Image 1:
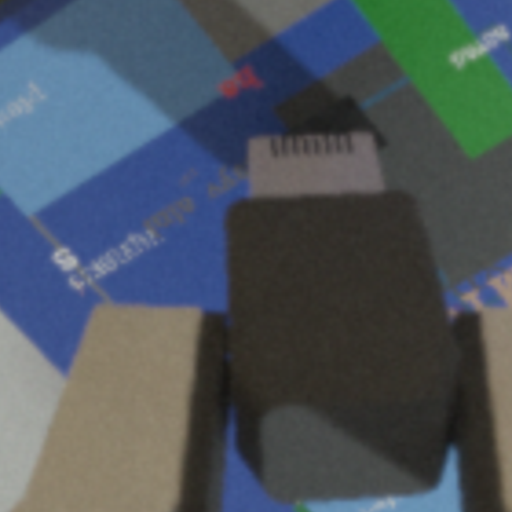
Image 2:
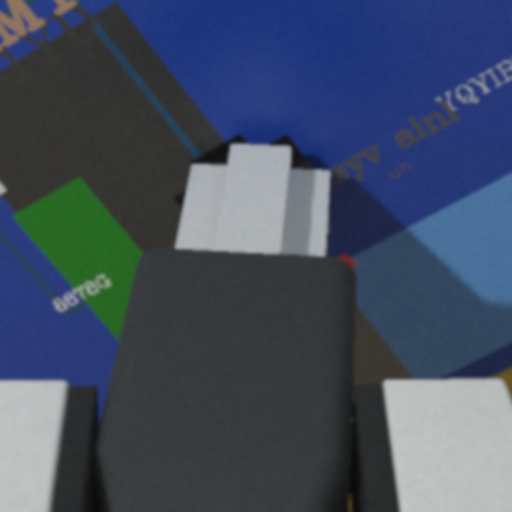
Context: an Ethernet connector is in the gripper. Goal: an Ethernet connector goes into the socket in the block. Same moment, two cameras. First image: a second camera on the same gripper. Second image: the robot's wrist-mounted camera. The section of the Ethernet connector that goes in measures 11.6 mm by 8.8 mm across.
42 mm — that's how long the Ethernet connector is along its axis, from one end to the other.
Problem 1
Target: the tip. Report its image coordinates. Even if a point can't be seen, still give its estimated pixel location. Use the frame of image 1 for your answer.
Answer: (310, 165)
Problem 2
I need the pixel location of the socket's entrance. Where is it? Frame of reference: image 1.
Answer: (318, 150)
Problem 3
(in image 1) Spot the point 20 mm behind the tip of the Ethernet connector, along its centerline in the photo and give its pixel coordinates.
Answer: (327, 282)
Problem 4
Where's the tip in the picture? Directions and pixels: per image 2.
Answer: (260, 198)
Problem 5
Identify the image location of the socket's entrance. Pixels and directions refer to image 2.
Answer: (251, 194)
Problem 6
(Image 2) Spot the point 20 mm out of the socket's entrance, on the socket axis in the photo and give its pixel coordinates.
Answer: (243, 341)
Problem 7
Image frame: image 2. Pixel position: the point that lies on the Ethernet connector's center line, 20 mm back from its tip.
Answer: (240, 353)
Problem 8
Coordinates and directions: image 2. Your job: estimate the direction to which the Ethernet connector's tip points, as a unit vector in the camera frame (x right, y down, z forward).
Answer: [0.07, -0.45, 0.89]
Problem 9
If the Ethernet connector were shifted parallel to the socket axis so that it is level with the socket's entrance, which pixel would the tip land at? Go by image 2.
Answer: (261, 188)
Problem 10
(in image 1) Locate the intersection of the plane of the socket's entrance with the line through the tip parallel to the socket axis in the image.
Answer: (309, 156)
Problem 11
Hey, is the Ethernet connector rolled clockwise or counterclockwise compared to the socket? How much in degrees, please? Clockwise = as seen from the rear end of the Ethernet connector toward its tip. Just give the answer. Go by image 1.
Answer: 34° clockwise
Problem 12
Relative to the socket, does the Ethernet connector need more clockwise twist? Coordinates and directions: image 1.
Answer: No.
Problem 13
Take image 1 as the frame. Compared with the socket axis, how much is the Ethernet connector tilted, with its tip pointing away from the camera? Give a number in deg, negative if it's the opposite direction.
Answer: 2
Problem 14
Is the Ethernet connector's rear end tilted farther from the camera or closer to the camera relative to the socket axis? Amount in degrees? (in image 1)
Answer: 2° closer
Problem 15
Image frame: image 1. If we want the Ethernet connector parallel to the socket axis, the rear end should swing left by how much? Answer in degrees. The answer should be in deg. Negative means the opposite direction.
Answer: 3
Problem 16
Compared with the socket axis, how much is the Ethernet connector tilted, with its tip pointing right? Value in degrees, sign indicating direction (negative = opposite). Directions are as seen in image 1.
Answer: -3
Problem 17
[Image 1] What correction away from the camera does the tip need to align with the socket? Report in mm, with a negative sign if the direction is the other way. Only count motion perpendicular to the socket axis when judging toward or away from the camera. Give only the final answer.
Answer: -0.7
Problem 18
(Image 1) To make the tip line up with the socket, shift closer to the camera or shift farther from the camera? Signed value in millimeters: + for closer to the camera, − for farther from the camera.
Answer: 0.7
